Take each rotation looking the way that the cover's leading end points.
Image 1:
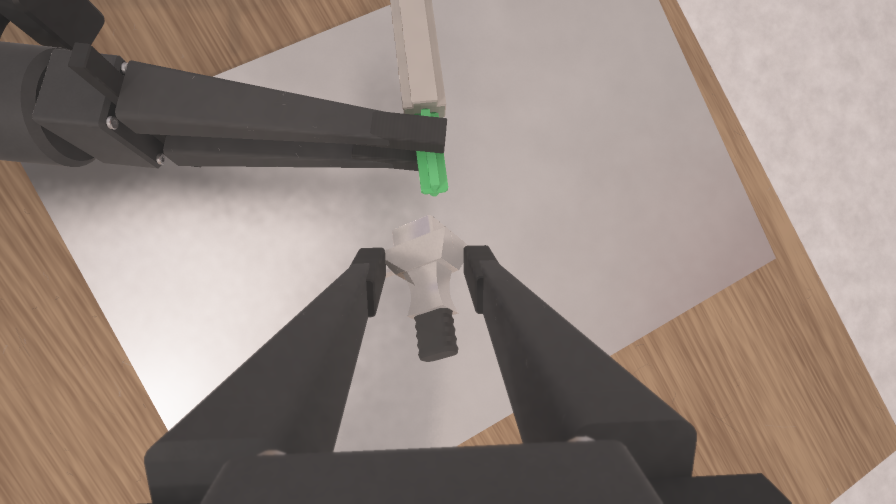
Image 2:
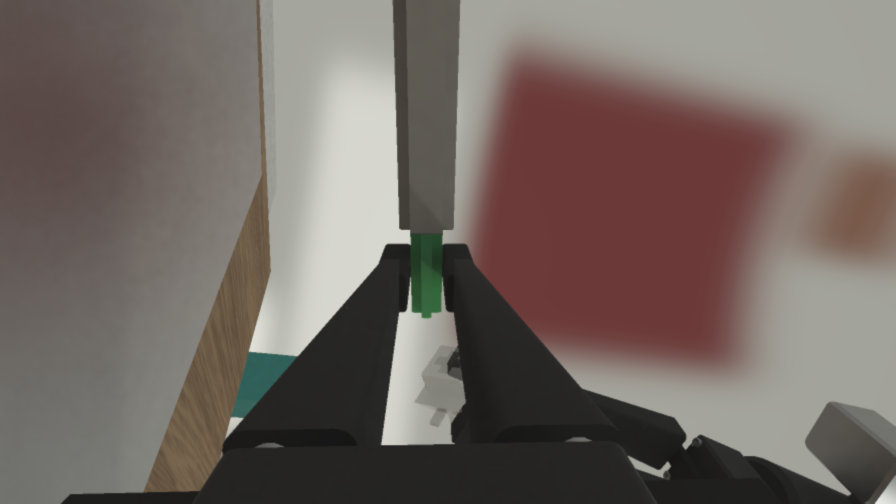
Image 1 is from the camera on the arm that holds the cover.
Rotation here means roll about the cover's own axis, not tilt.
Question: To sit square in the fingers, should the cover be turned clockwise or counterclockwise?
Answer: Clockwise
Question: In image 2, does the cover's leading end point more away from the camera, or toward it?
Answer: Toward
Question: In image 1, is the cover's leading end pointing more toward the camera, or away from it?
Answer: Away
